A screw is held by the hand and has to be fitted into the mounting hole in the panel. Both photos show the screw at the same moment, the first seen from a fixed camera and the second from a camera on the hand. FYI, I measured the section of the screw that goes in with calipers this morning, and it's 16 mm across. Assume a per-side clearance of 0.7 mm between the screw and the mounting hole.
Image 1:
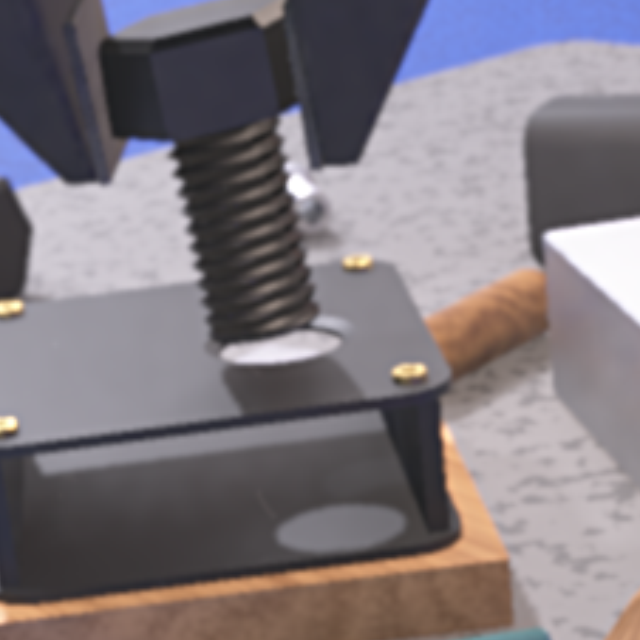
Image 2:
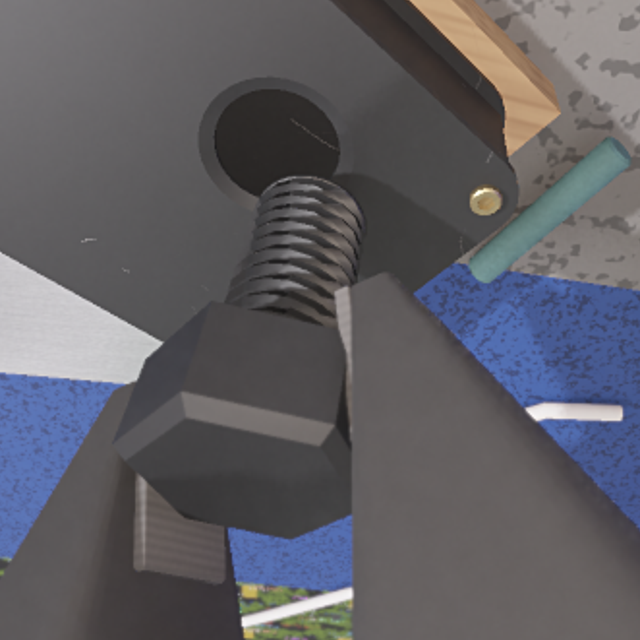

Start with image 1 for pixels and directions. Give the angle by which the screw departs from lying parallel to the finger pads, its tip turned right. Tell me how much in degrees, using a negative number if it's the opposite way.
6
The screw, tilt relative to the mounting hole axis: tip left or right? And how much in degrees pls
6 degrees right
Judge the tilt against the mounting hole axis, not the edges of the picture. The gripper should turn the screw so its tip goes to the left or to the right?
So the tip goes to the left.
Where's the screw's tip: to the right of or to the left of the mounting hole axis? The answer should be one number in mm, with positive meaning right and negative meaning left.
-2
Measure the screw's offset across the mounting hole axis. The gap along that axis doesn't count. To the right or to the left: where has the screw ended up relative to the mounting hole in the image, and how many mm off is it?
To the left, 2 mm
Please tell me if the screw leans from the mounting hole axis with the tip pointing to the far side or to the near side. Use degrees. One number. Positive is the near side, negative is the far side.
1
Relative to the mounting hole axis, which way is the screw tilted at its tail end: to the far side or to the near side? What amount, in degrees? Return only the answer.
1 degree to the far side
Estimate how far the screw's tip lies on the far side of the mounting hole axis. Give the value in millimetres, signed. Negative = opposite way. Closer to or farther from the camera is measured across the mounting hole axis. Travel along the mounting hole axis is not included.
-9
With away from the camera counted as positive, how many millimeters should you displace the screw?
9 mm
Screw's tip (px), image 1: (264, 326)
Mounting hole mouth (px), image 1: (279, 338)
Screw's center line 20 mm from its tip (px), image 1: (234, 183)
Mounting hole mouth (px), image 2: (276, 152)
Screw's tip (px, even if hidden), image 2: (311, 218)
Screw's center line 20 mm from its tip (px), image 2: (284, 324)
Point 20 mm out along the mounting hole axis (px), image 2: (257, 245)
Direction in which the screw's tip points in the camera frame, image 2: [0.13, -0.79, 0.61]
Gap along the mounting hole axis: 4 mm
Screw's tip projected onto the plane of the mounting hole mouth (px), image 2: (313, 199)
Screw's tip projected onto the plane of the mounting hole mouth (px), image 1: (268, 358)
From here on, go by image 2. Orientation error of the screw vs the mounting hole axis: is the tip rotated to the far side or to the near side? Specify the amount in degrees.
4 degrees to the near side
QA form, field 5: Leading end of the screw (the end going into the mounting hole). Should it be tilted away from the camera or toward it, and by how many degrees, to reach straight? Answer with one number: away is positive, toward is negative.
4°
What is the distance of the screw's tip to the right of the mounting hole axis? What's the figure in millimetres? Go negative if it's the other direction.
6
